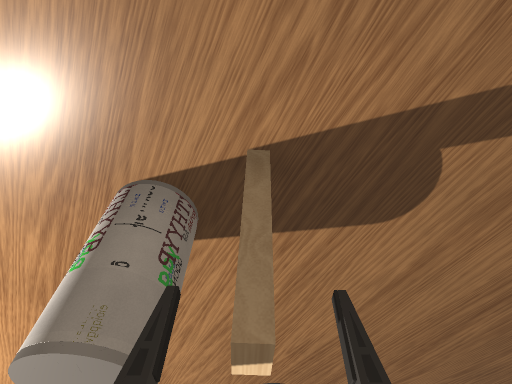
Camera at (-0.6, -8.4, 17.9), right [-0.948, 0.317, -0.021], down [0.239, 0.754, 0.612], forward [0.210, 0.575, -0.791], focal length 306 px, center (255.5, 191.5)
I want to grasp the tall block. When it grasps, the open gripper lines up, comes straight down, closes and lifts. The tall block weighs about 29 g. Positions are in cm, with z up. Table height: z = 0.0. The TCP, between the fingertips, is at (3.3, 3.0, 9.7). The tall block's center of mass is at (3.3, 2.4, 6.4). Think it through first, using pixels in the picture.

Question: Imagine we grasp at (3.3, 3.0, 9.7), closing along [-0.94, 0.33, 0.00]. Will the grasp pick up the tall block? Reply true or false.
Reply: Open fingertips: (180, 290) and (332, 294)
Their height above the table: 9.7 cm
Way in: clear.
The fingers overlap it by 3.2 cm from their tips.
Width at the pads: 1.4 cm
Once gripped, the pads press on it head-on.
Weight: about 29 g
Center of mass: (255, 232), 0.5 cm horizontally from the middle of where it's gripped
The pads can hold that.
Answer: true
